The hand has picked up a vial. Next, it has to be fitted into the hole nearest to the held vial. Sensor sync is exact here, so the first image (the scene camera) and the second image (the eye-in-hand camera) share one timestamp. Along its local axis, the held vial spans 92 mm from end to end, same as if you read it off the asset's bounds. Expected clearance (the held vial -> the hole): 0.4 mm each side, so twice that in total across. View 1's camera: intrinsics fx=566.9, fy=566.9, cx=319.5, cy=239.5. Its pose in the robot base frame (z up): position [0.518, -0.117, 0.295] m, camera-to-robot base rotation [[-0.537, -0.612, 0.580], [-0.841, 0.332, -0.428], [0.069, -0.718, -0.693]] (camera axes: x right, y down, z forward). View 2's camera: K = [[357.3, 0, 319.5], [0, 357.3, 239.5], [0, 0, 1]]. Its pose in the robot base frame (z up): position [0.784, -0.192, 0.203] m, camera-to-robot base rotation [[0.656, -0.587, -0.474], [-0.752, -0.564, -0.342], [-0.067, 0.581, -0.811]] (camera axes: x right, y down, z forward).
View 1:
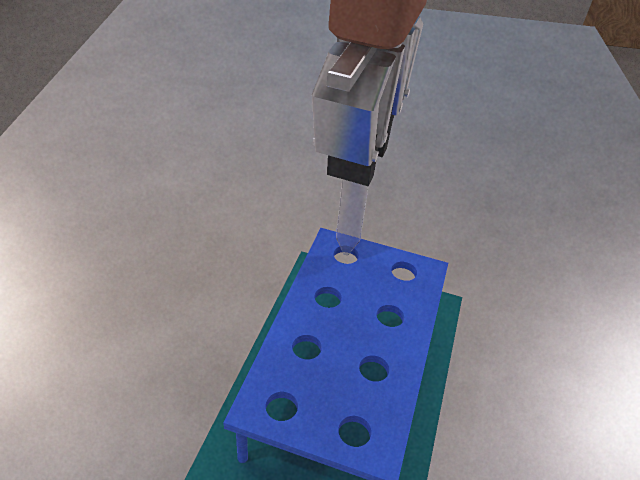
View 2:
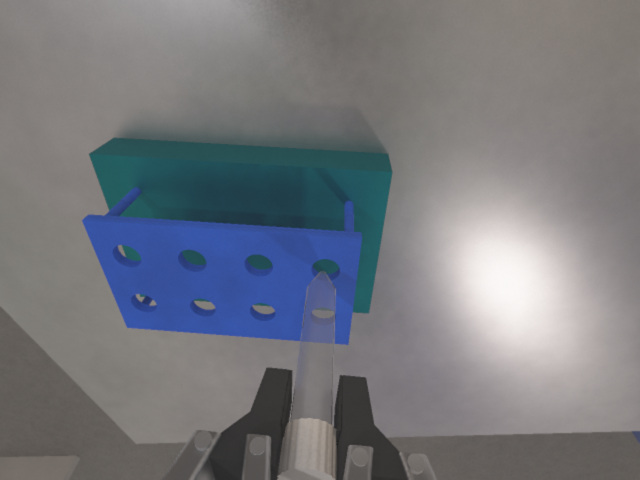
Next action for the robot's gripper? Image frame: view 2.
Shift the vial 1.4 mm right. Then guide it straight in.

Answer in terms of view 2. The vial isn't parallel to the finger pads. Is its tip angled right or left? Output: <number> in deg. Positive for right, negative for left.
-1
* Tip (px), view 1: (346, 253)
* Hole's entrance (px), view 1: (346, 254)
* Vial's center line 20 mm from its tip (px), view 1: (349, 226)
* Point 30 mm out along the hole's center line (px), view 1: (351, 215)
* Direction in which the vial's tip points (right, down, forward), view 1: [-0.06, 0.73, 0.68]
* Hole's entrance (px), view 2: (325, 270)
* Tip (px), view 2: (322, 273)
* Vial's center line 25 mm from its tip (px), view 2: (319, 310)
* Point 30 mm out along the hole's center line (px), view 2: (321, 315)
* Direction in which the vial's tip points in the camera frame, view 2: [0.06, -0.57, 0.82]
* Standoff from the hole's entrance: 2.5 mm
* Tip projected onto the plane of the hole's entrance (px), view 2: (322, 270)
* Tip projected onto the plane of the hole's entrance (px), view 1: (345, 256)

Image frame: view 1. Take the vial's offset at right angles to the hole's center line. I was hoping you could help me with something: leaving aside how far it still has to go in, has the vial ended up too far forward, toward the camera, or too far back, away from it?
forward

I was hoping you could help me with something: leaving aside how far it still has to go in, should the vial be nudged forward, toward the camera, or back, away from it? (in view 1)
back
